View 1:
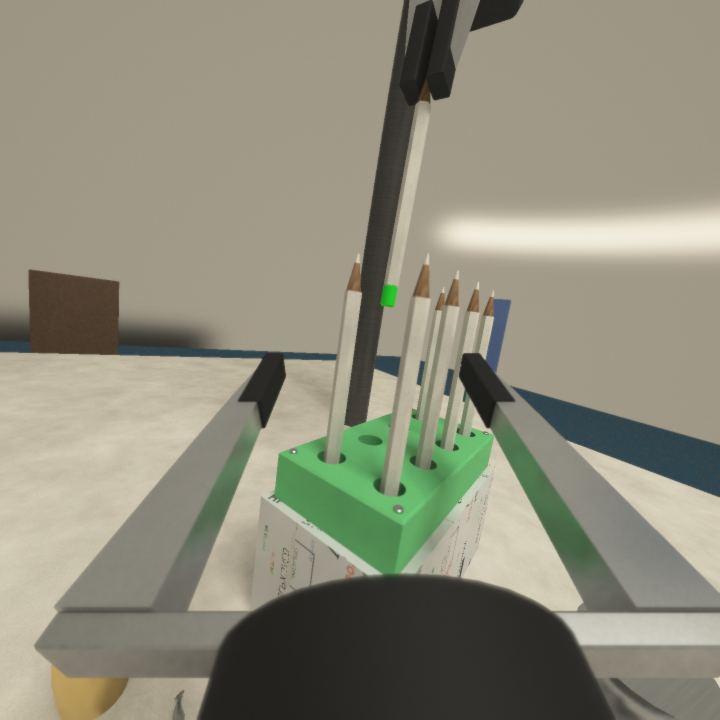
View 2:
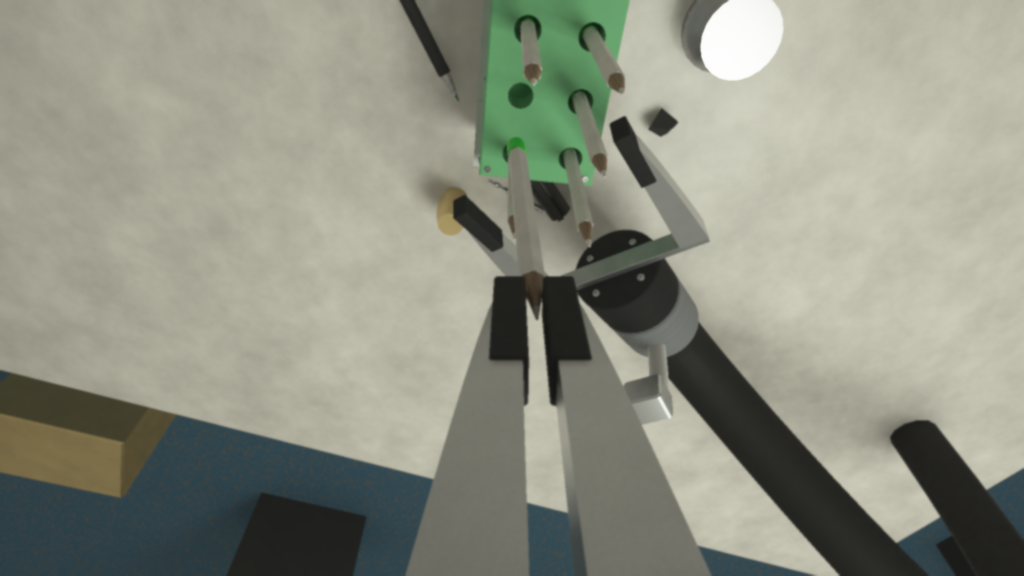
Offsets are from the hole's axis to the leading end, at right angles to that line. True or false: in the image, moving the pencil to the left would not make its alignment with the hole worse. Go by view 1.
False
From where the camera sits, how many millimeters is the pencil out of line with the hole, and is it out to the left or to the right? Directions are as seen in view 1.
2 mm, to the left
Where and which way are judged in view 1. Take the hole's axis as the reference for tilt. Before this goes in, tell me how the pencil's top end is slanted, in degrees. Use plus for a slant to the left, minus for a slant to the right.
-2°
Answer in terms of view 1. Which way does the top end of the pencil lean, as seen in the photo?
Right
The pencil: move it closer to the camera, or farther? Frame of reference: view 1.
Closer
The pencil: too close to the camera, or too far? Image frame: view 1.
Too far
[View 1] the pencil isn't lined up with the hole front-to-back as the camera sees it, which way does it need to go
forward, toward the camera
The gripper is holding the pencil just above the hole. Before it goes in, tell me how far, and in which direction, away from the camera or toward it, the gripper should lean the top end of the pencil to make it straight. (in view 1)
2 degrees, away from the camera
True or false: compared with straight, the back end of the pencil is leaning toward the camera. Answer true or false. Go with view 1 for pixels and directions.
true
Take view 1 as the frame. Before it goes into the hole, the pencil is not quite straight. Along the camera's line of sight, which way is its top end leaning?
Toward the camera
